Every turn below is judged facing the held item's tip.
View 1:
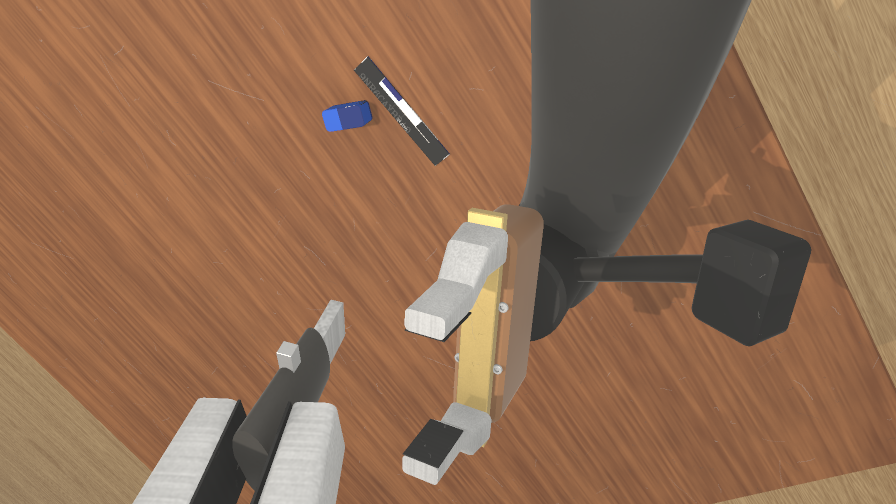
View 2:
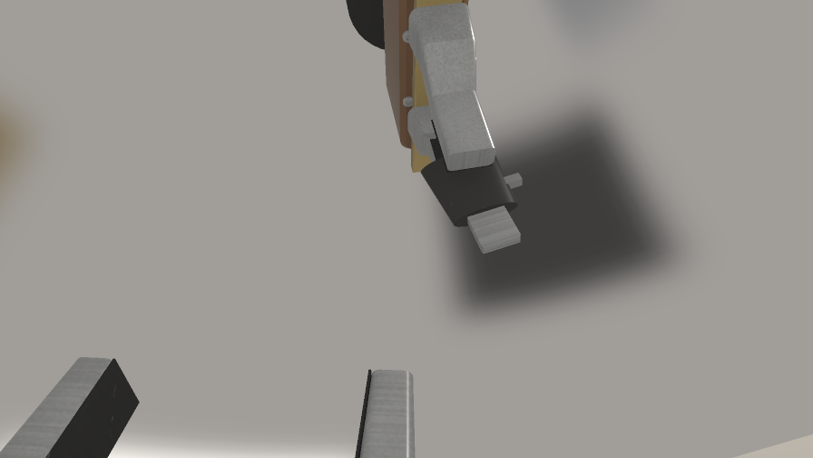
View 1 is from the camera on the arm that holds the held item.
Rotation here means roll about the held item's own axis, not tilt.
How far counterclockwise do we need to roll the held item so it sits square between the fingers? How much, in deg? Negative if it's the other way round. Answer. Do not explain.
-6
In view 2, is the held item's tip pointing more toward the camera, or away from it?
toward
